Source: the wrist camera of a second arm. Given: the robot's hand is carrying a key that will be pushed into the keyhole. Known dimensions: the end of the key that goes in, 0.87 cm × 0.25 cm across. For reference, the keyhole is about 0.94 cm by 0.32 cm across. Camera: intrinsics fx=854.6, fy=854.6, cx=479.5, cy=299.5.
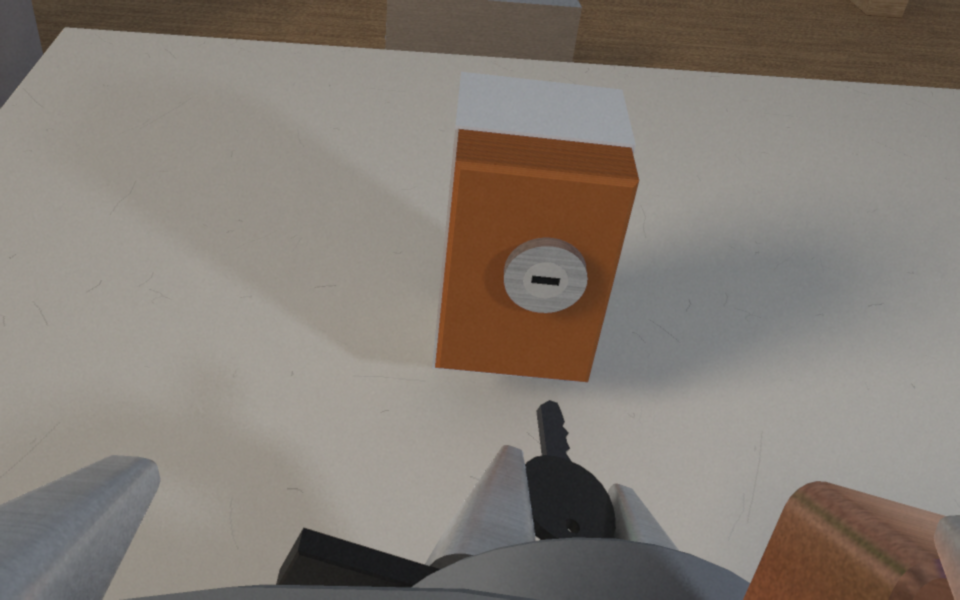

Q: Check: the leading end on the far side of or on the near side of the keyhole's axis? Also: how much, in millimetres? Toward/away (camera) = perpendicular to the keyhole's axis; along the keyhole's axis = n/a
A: 0.6 mm to the near side

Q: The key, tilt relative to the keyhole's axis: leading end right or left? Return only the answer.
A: left

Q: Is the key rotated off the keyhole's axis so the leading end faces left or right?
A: left

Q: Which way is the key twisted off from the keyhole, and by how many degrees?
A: Clockwise, 19°

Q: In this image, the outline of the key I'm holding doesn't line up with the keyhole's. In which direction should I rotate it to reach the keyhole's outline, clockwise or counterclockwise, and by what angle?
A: Counterclockwise, 19°.

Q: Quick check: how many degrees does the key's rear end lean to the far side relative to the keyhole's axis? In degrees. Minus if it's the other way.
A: 1

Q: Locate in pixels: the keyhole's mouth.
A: [545, 280]

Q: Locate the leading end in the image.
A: [551, 404]

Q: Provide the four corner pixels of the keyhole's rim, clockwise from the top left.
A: [532, 275], [560, 278], [558, 285], [530, 283]

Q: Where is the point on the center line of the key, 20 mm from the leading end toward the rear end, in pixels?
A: [559, 460]

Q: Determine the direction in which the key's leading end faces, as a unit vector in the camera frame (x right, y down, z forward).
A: [-0.04, -0.63, 0.78]

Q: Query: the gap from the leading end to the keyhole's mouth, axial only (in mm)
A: 57.4

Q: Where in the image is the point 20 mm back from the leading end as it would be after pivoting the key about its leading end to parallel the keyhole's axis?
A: [554, 460]

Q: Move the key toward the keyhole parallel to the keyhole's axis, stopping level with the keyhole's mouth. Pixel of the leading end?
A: [544, 279]
